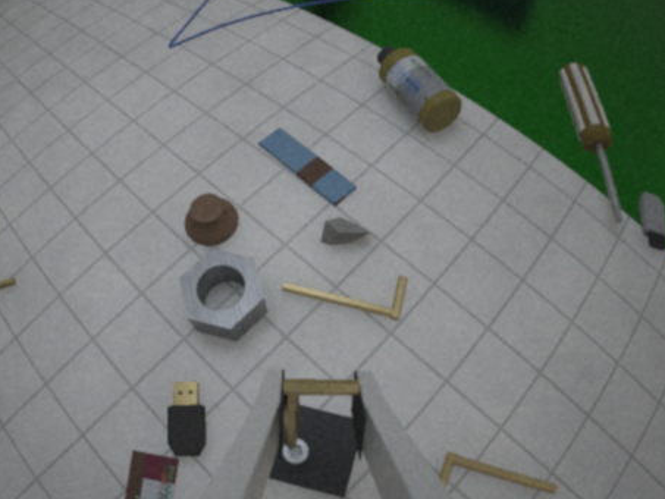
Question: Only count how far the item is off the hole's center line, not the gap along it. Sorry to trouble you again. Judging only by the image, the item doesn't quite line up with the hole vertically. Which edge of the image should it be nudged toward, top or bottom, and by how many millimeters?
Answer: Bottom, 2.3 mm

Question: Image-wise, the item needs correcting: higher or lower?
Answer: Lower

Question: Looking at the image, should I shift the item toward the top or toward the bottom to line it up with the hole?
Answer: Shift it toward the bottom of the image.

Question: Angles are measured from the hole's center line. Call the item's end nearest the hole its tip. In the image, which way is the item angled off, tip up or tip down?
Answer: Tip down

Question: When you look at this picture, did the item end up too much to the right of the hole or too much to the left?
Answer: left

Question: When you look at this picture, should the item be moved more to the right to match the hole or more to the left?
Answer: right

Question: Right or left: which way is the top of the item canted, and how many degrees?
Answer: Right, 3 degrees

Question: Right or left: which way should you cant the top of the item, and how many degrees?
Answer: Left, 3 degrees

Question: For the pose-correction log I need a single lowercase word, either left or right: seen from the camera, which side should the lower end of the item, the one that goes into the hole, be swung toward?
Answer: right
